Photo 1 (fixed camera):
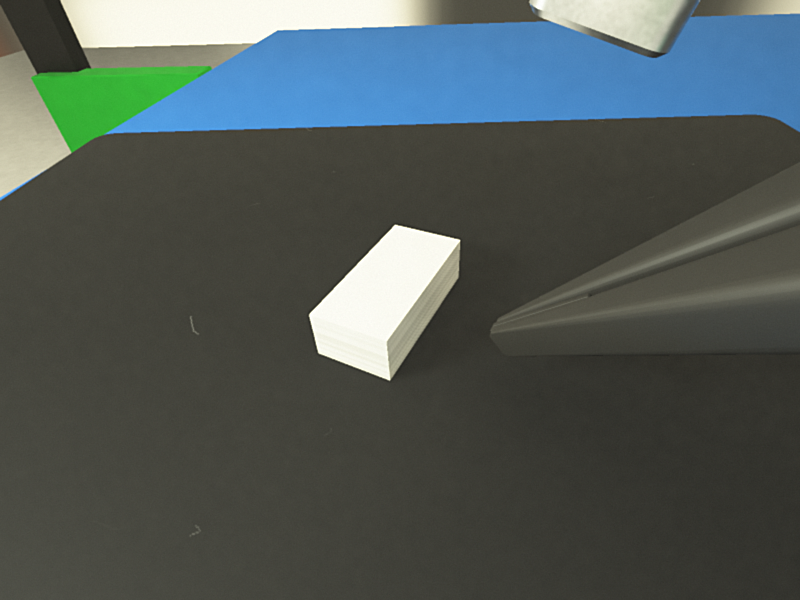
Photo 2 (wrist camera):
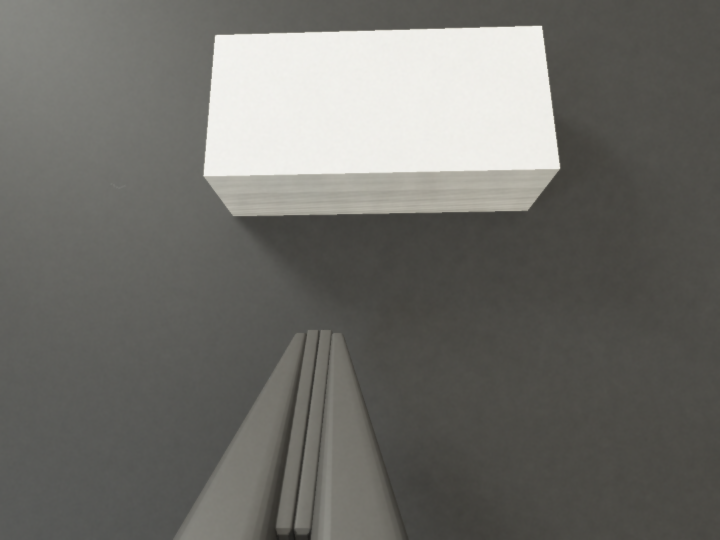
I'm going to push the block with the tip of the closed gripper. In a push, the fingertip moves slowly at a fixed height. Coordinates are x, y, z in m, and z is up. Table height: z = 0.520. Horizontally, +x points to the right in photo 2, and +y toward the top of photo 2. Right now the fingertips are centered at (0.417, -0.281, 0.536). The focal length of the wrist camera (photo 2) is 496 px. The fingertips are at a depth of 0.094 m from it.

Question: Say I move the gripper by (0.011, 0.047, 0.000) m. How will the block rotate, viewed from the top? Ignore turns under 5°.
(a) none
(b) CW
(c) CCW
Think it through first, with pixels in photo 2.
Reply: The push goes from (321, 350) to (379, 127).
In photo 2, it goes mostly up.
The center of mass is at (378, 126). Projected to the push's height, it's at (378, 113).
The push's line passes through the center of mass.
Pushing up, through the center of mass, slides it with almost no turn.
Answer: a

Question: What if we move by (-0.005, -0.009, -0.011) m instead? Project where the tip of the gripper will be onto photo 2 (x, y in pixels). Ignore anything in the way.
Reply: (302, 403)

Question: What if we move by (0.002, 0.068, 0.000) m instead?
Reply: (338, 46)

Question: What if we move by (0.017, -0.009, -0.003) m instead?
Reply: (412, 402)
